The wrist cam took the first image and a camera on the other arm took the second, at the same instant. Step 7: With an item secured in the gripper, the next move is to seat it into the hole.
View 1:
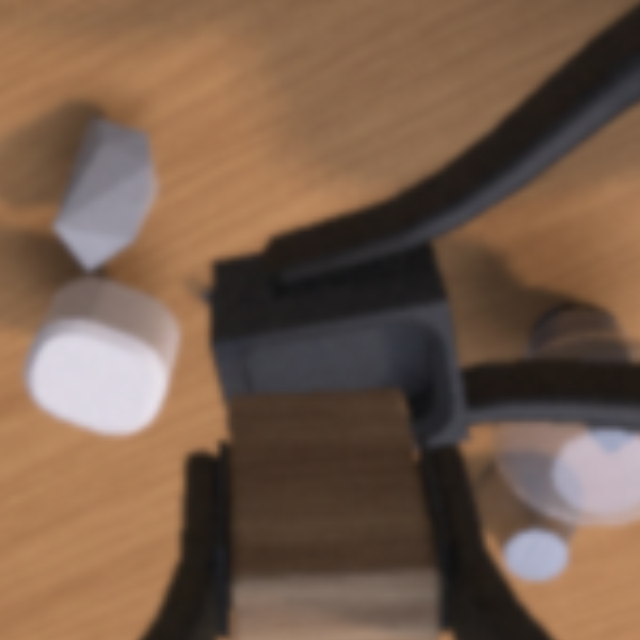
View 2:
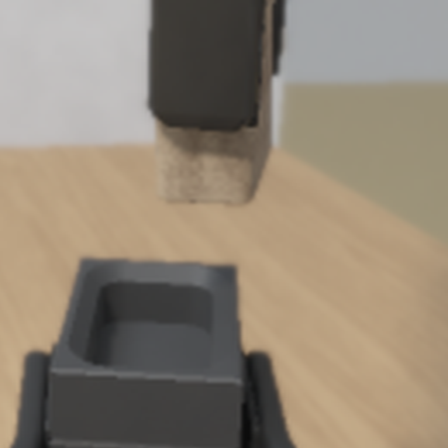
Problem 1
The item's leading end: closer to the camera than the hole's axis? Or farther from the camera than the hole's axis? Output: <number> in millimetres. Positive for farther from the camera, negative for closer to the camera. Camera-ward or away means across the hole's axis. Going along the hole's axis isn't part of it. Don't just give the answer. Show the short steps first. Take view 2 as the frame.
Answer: View 2: leading end at [217, 173], hole at [152, 311]
View 1: leading end at [315, 428], hole at [342, 393]
Let g be the gap along the axis, d the offset away from view 2's camera, and s the offset to the right in view 2
s ≈ 7.2 mm
In view 2 it looks 16.7 mm out along the axis: 0.89 g + 0.46 d - 0.01 s = 16.7
In view 1 it looks -3.6 mm across the axis (right is positive): -1.0 d - 0.07 s = -3.6
Solving: g = 17.2 mm, d = 3.1 mm
Answer: 3.1

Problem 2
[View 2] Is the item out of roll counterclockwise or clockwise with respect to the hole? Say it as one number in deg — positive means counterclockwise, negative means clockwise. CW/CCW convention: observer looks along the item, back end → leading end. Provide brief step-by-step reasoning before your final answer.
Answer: Across its leading end, its midline runs from [175, 171] to [259, 175]
Matched to the hole, that would run from [175, 174] to [260, 172]
So it's rolled about 9° clockwise
Answer: -9

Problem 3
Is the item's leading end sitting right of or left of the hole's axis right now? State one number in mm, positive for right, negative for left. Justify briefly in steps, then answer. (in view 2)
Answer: Leading end at [217, 173], hole at [152, 311]
Gap along the axis ≈ 17.4 mm
Pushed straight in, it lands at [210, 302]
Its miss has a component of 57.6 px right
Scale that way ≈ 8.0 px/mm
Offset = 57.6 / 8.0 = 7.2 mm
Answer: 7.2

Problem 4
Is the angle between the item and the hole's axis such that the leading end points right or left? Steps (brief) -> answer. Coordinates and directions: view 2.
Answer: Leading end at [217, 173]
10 mm back along its center line: [216, 93]
If it were straight, that would be at [221, 93]
The difference has a component of 5.1 px left
At about 8.61 px/mm, that's 5.1 / 8.61 = 0.6 mm
Its back end leans asin(0.6 / 10) = 3° that way, so its leading end points right
Answer: right
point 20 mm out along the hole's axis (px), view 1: [354, 487]
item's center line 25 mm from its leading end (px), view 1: [332, 584]
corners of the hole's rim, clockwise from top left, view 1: [238, 360], [427, 327], [443, 426], [261, 456]
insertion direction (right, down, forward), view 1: [0.02, -0.45, 0.89]
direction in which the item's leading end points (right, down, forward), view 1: [0.00, -0.50, 0.87]
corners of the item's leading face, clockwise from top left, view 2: [190, 145], [269, 148], [249, 205], [159, 200]
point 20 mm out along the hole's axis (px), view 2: [157, 159]
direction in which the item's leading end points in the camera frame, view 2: [0.05, 0.92, 0.38]
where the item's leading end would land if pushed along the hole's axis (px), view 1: [308, 350]
